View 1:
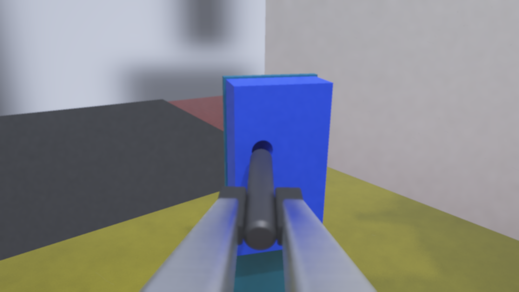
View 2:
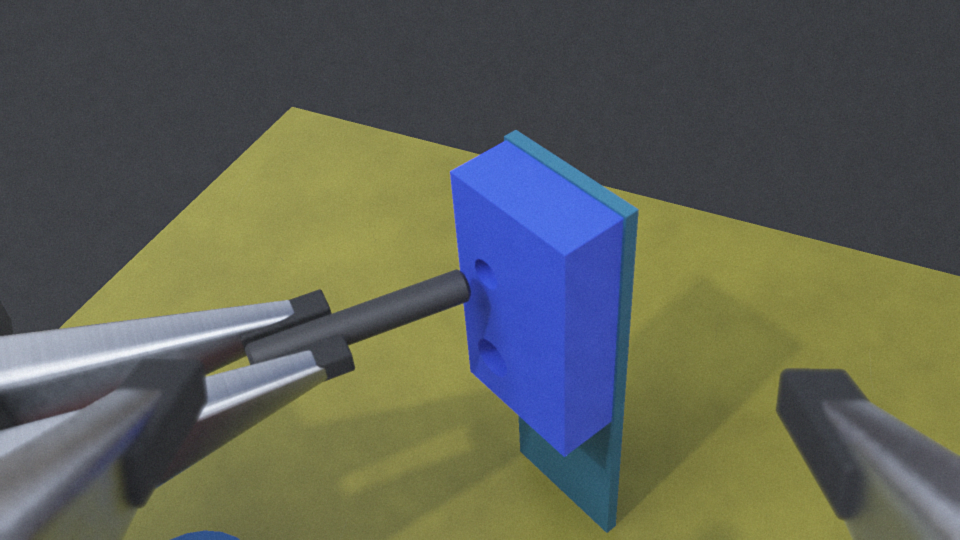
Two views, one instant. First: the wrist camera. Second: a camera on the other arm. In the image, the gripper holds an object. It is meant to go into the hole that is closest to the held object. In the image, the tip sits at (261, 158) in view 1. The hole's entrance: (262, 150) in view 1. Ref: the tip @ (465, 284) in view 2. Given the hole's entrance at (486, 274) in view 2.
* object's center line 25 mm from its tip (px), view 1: (260, 180)
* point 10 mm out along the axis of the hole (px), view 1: (267, 157)
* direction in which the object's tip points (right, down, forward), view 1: [0.02, -0.33, 0.94]
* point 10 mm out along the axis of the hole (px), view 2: (460, 290)
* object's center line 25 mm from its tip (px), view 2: (389, 311)
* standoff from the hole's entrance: 6.3 mm
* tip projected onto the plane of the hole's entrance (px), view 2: (481, 274)
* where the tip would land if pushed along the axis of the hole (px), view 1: (257, 154)
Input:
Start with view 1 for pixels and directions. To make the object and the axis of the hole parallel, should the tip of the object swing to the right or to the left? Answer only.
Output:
left
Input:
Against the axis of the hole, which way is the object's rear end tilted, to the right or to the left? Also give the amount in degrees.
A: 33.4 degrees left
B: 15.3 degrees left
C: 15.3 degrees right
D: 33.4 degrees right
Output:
B
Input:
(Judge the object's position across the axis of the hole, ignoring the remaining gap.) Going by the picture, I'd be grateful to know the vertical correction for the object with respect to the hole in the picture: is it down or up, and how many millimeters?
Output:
Up, 1.6 mm
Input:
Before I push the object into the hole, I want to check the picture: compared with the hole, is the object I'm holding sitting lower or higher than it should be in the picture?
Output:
lower
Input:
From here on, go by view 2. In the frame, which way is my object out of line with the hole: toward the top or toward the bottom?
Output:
top
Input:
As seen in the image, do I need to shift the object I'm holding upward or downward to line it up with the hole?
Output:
downward
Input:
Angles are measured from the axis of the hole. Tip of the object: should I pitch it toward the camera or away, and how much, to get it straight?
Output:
Away, 10.0°
